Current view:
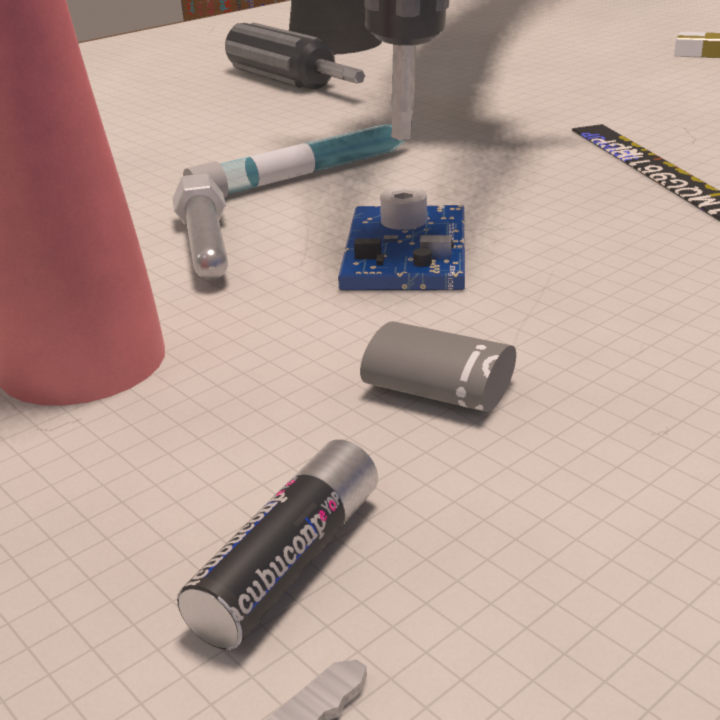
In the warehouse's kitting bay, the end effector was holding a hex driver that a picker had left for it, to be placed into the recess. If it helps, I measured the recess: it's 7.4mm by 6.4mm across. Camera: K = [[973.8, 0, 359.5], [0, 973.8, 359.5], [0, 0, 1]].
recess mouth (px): (403, 194)
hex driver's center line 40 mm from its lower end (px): (405, 12)
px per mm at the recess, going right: 3.0
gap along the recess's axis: 20.1 mm
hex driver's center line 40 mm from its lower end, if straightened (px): (398, 7)
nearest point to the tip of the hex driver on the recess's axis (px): (401, 135)
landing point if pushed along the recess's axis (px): (403, 195)
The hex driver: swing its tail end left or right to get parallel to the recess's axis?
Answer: left
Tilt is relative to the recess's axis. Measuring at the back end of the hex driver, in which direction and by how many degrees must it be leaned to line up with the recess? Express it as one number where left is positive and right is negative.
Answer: +3°
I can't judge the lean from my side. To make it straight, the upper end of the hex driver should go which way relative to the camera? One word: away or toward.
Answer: away
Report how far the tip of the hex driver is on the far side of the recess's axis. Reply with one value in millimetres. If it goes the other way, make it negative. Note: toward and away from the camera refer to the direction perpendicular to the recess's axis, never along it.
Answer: -1.0
